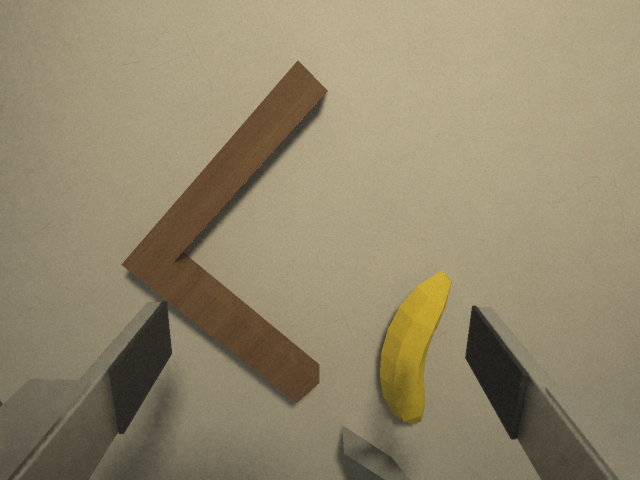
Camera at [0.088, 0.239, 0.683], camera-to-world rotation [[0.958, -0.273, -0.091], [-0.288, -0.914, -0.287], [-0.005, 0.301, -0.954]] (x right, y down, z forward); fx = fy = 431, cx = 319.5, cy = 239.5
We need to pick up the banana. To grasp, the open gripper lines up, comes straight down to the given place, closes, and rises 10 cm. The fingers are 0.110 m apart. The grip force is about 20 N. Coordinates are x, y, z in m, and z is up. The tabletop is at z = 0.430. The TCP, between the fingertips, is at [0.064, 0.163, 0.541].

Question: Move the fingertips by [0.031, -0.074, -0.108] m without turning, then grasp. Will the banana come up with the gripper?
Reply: Yes

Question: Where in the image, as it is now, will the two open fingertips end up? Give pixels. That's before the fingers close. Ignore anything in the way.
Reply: [314, 330] and [483, 333]

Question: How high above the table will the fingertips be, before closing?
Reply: 0.003 m

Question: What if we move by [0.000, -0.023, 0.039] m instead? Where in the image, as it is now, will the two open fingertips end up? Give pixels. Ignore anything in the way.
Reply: [155, 456] and [523, 462]

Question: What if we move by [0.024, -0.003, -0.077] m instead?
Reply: [262, 250] and [467, 253]

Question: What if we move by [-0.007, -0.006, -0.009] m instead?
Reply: [167, 333] and [445, 337]

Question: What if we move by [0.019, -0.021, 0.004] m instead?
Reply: [235, 367] and [532, 372]
